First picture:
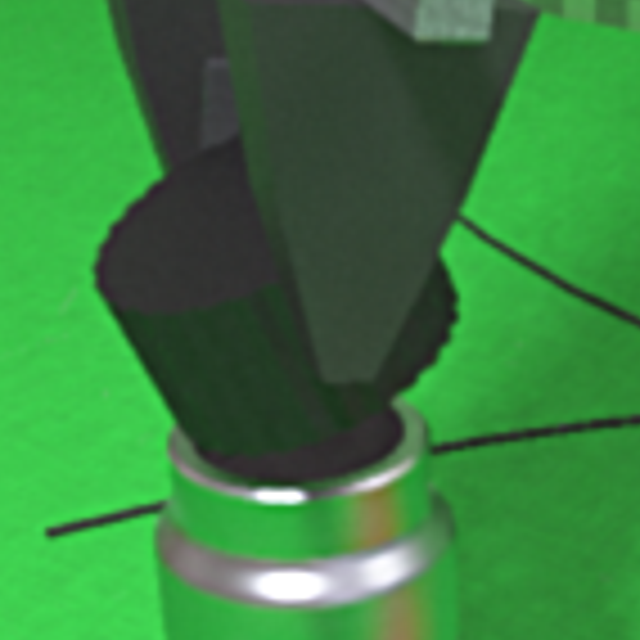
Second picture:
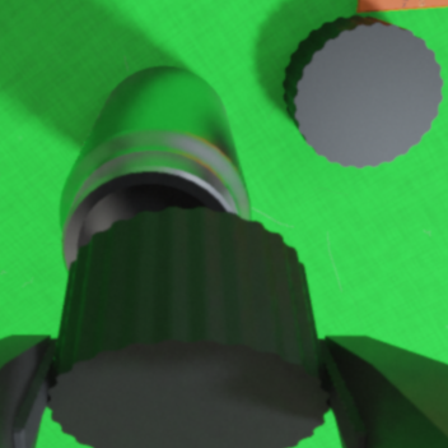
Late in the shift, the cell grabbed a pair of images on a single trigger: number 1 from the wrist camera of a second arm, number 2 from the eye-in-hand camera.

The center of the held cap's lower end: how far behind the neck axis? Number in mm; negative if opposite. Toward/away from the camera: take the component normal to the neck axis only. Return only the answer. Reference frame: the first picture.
-6.6
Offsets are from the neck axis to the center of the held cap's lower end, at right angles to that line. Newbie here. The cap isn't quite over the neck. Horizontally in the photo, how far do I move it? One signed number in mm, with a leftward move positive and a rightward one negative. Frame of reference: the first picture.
+3.1 mm
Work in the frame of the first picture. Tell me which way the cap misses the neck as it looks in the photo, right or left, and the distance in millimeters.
Right, 3.1 millimeters
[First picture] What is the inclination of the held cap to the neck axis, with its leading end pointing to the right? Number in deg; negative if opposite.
20.8
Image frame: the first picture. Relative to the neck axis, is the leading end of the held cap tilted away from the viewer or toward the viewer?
Away
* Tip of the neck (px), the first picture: [298, 431]
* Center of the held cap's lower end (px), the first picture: [315, 352]
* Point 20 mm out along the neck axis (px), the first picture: [290, 306]
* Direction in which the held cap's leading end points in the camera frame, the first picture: [0.32, 0.67, 0.67]
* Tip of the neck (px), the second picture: [151, 253]
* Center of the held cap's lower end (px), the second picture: [186, 289]
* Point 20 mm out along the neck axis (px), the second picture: [146, 306]
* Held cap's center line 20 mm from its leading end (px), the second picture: [186, 390]
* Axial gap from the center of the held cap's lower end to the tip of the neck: 15.8 mm
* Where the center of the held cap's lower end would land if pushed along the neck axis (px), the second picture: [185, 249]
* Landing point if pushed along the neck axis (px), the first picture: [321, 451]
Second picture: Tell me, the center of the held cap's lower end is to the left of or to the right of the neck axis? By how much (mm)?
Right, 7.2 mm
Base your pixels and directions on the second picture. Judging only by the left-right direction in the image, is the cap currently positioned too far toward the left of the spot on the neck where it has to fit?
No
